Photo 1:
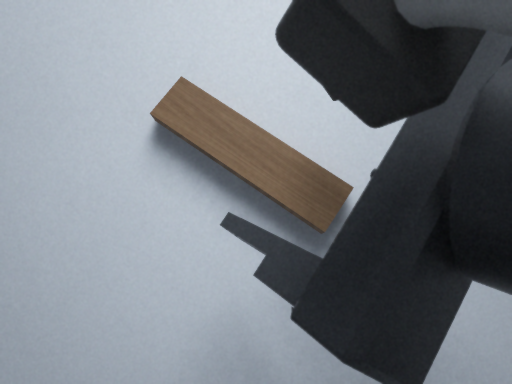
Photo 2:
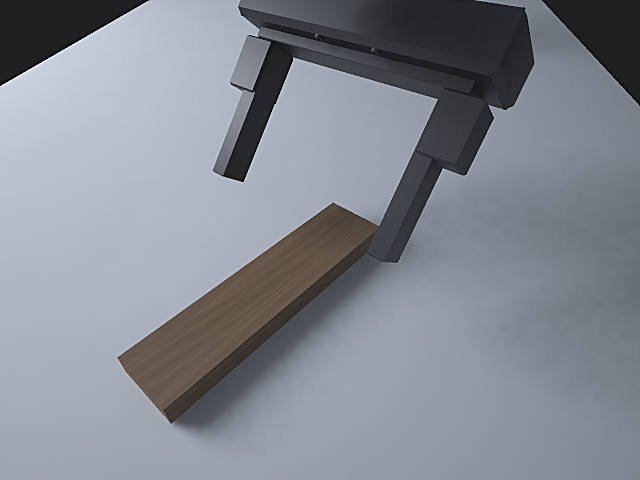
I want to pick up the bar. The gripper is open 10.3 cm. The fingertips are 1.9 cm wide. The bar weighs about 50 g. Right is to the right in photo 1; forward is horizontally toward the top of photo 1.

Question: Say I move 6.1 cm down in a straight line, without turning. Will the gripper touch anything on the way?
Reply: Yes.
